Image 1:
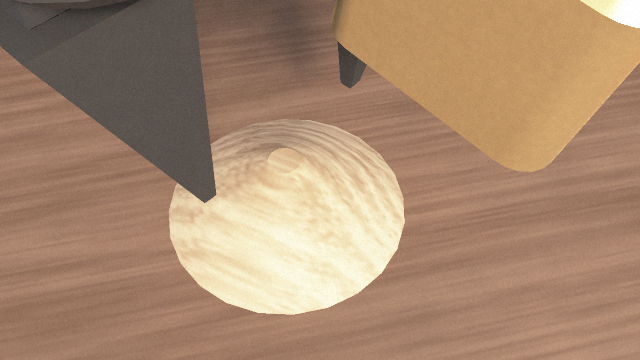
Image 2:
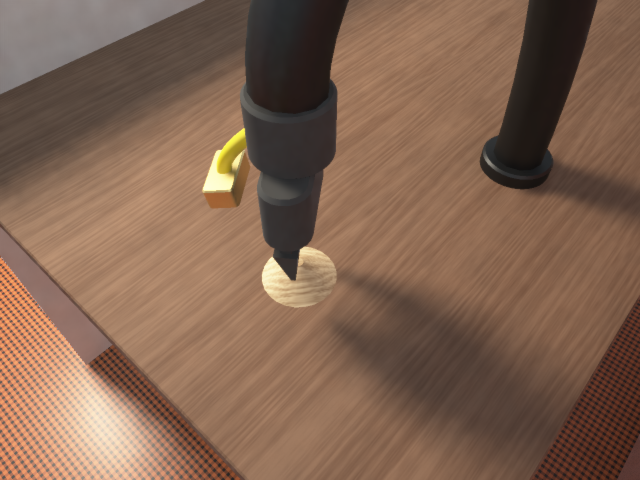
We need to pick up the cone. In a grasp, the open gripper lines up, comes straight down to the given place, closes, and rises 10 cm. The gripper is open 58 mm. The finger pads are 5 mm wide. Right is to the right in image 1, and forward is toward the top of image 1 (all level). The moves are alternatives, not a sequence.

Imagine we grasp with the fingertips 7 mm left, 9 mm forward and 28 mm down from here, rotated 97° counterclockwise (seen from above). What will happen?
A finger hits the cone on the way in.

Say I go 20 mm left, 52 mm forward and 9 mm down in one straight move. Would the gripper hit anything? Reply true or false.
false

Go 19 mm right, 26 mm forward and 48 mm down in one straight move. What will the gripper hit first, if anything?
The cone

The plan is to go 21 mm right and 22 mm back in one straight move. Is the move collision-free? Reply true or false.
true
